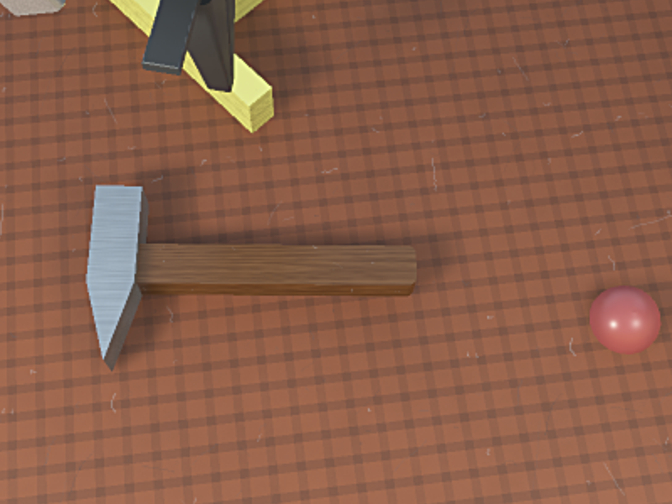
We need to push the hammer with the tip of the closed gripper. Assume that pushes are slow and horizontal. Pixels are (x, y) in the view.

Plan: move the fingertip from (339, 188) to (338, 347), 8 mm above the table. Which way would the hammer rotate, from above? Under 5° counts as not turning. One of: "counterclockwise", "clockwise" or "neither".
clockwise
